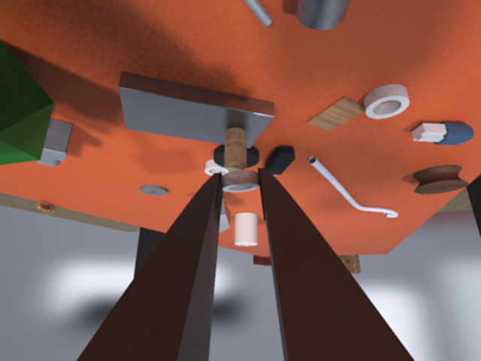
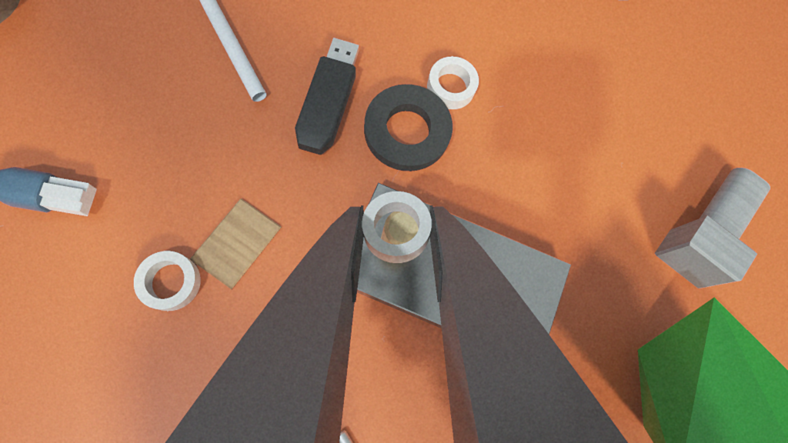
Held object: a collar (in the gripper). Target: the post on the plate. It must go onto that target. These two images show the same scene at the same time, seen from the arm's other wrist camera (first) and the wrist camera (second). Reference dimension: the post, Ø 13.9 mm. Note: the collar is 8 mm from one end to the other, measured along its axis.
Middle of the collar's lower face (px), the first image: (239, 175)
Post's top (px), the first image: (235, 168)
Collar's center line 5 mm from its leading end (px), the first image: (240, 183)
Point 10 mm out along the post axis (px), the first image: (234, 183)
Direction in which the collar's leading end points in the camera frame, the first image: [-0.09, -0.97, 0.24]
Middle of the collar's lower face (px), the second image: (396, 231)
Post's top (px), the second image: (404, 227)
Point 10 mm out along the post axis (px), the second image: (407, 219)
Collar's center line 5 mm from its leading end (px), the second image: (396, 226)
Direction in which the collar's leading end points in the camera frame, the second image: [0.00, 0.36, 0.93]
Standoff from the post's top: 5.7 mm
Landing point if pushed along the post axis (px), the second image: (395, 235)
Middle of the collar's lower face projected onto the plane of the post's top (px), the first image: (239, 166)
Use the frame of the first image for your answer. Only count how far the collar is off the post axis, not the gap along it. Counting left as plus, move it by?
2.8 mm
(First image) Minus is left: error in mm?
2.8 mm
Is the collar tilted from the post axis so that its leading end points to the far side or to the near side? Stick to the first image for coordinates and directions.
Near side
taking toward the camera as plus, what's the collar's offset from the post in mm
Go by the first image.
+3.4 mm
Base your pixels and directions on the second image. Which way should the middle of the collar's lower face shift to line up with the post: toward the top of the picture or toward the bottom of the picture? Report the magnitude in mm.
Up, 3.1 mm
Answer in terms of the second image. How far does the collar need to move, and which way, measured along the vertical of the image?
3.1 mm toward the top
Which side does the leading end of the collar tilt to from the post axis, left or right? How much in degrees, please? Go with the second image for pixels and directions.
Right, 5 degrees
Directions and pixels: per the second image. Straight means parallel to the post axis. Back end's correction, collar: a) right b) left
a
